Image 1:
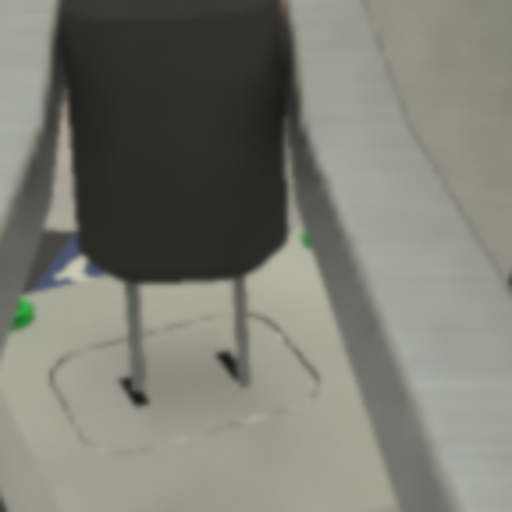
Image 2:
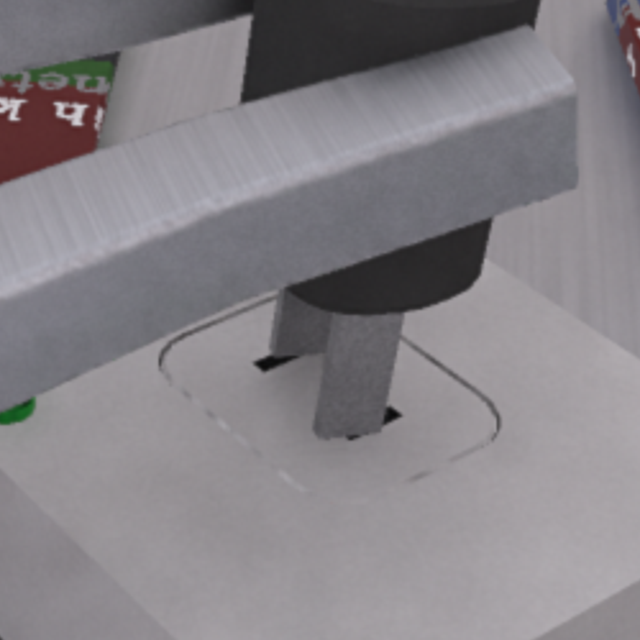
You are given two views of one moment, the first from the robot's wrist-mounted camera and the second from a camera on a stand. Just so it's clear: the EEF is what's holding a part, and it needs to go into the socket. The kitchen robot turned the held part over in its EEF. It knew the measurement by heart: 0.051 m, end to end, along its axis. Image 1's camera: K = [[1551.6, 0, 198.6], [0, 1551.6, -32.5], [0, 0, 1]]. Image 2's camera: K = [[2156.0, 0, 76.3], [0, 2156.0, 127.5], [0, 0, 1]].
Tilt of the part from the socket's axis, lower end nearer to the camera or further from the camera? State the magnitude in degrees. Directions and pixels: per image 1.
4° nearer
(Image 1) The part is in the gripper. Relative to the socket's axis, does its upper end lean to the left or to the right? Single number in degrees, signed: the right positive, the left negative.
1
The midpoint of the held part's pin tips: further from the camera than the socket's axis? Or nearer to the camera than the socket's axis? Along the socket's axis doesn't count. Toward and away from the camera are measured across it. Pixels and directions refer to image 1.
nearer
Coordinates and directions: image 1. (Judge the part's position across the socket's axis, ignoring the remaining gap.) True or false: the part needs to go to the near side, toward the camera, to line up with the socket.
False
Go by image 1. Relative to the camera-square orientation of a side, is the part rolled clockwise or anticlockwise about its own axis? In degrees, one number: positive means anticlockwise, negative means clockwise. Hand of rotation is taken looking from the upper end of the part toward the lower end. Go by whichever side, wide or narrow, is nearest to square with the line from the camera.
-1
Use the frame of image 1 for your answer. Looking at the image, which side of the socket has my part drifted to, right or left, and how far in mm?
Right, 1 mm
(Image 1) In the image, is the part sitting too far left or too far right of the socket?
Right
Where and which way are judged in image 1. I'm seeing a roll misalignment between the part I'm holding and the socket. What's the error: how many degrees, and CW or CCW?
21° CW
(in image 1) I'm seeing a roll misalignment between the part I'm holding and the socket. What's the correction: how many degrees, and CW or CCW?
21° CCW
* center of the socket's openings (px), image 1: (183, 378)
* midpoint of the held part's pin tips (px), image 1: (191, 377)
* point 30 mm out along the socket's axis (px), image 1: (165, 153)
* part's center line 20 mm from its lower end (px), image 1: (182, 224)
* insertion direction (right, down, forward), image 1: [0.06, 0.95, 0.31]
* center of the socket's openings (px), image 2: (326, 388)
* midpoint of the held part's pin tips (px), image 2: (322, 392)
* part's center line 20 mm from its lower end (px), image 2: (354, 218)
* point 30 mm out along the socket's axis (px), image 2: (350, 121)
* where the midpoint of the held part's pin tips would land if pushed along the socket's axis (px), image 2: (322, 396)
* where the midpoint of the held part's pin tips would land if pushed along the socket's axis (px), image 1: (191, 381)
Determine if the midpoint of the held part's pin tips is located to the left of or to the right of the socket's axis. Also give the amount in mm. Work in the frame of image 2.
0 mm
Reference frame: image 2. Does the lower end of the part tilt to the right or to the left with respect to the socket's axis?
left
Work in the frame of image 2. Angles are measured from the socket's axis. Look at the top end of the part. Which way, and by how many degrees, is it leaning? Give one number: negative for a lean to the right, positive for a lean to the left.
-4°
